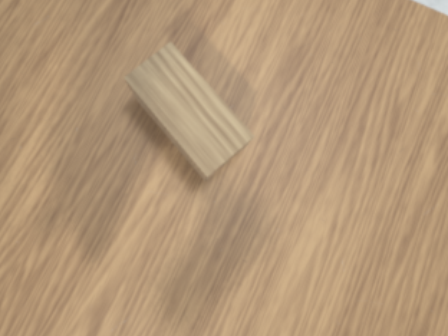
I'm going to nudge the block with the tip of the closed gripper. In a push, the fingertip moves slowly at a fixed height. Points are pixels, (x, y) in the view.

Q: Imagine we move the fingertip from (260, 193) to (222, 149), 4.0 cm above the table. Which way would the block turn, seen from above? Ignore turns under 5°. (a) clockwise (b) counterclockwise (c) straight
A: c
